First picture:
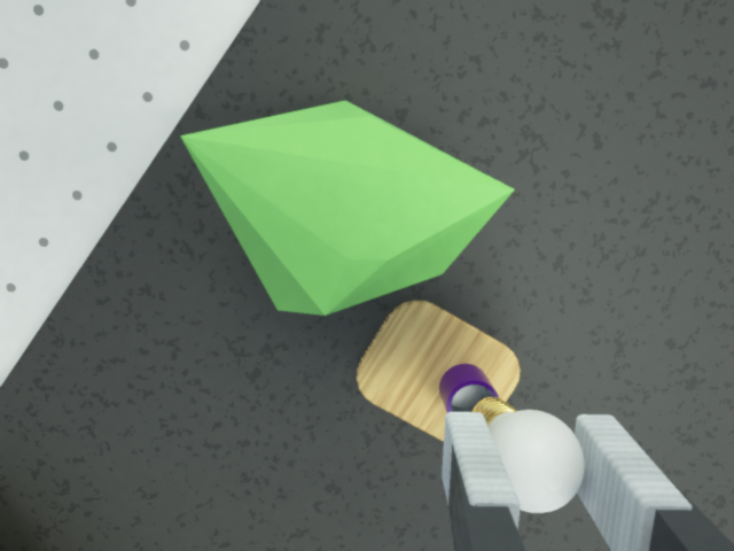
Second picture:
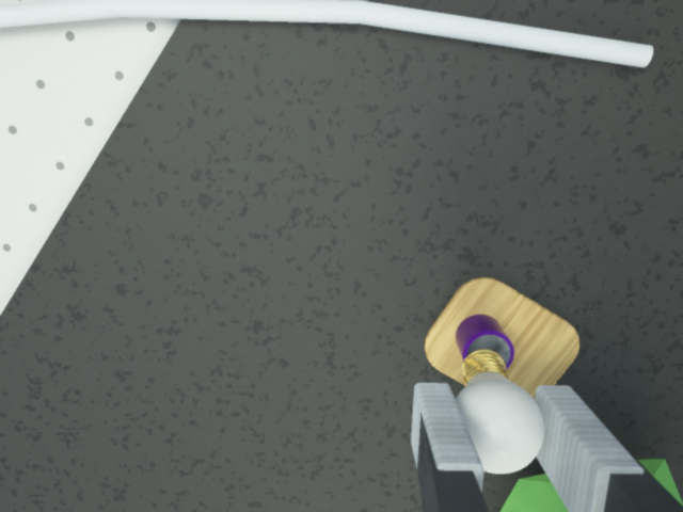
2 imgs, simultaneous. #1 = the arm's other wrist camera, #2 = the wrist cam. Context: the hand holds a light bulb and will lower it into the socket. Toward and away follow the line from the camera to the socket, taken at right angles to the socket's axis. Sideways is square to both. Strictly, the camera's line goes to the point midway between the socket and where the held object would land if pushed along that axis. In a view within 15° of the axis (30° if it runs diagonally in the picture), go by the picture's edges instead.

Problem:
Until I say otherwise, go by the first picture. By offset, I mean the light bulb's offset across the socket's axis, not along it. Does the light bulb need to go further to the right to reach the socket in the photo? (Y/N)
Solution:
N
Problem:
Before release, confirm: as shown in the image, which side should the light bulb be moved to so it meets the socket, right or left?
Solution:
Left
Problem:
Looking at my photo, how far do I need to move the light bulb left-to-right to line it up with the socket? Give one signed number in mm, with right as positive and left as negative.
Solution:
-3 mm
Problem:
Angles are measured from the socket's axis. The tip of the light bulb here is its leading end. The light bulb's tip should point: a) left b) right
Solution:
b
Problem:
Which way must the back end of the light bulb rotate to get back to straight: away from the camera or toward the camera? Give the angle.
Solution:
Away from the camera, 2°
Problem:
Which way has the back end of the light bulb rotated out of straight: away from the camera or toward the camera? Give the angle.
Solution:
Toward the camera, 2°
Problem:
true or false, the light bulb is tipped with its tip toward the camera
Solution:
false
